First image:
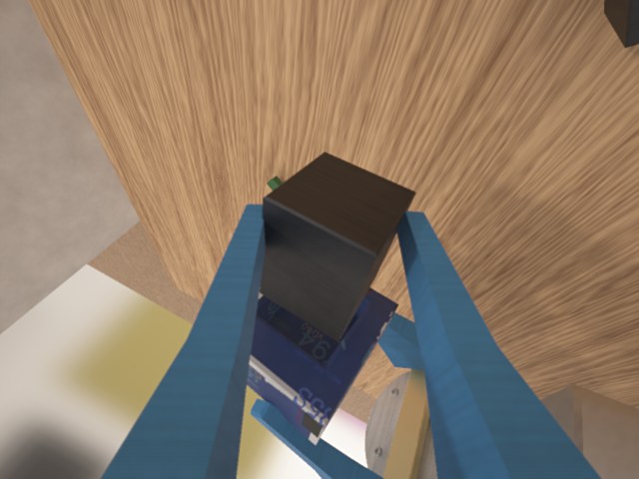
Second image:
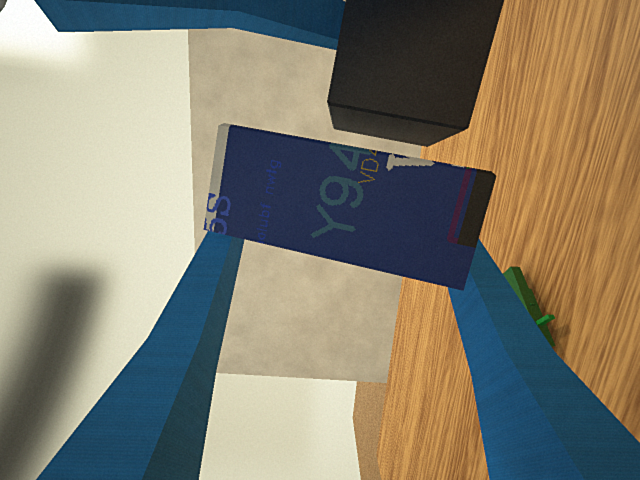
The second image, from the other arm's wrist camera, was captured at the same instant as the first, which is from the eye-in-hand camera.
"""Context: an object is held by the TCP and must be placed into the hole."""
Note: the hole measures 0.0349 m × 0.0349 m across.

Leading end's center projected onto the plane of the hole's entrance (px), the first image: (317, 301)
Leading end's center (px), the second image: (386, 129)
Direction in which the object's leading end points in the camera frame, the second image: [-0.19, 0.96, 0.20]
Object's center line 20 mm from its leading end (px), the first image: (329, 253)
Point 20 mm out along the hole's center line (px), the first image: (319, 274)
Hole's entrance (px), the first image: (314, 305)
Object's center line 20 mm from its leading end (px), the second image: (403, 55)
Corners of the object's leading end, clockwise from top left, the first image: (307, 244), (372, 279), (337, 340), (262, 293)
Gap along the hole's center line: 10.8 mm
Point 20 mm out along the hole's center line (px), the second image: (386, 96)
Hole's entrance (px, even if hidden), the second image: (371, 165)

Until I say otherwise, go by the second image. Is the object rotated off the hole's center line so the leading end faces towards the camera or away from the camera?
Away

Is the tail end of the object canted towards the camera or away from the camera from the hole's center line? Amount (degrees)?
3 degrees towards
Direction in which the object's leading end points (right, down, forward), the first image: [-0.16, 0.69, 0.70]
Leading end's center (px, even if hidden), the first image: (320, 286)
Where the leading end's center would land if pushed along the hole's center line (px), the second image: (378, 167)

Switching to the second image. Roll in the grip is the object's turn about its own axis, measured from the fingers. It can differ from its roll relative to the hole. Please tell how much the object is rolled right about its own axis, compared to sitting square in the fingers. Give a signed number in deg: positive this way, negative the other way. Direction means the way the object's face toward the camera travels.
-30

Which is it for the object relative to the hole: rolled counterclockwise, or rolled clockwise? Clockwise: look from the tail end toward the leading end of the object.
Counterclockwise
